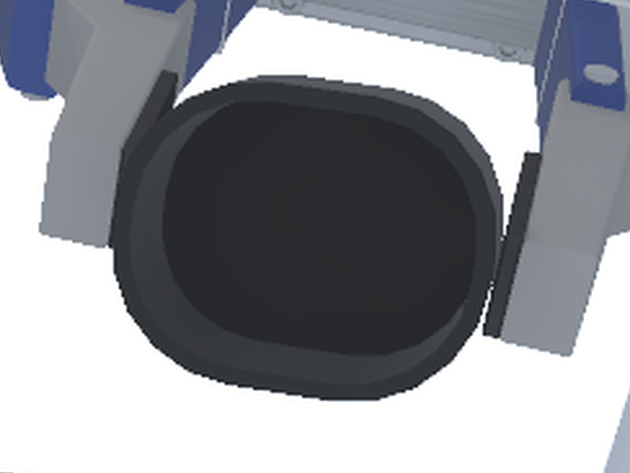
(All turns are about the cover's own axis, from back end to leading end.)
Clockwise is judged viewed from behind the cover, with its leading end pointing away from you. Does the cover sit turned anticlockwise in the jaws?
No
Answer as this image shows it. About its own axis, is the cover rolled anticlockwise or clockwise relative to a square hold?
Anticlockwise
